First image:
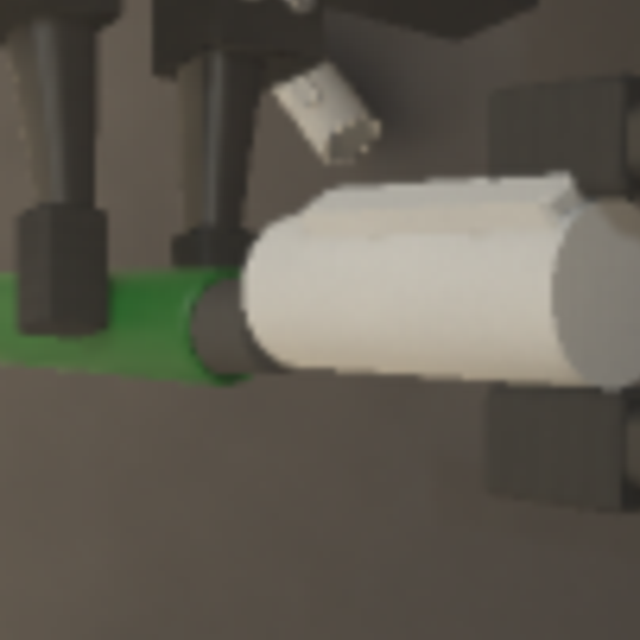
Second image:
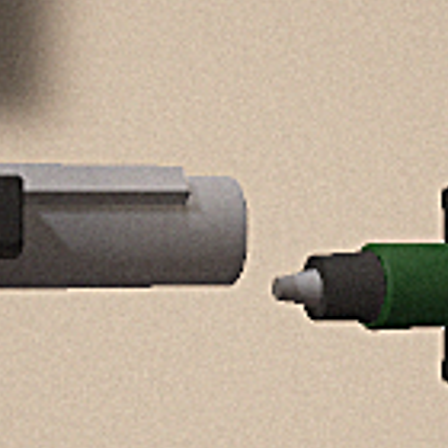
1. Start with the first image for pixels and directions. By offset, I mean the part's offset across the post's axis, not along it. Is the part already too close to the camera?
Yes
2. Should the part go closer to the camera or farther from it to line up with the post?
Farther
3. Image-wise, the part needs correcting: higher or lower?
Lower
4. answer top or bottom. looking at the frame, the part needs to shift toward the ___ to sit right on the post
bottom
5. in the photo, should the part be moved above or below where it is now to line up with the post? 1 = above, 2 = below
2
